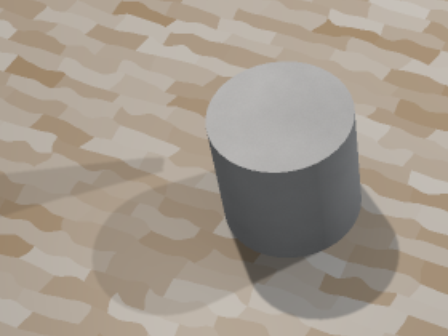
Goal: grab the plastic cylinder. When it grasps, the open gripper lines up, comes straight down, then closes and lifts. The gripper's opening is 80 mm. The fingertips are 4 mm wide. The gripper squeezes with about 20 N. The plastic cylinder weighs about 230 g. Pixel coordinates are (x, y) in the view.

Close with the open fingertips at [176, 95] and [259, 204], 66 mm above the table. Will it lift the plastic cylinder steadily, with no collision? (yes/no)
no
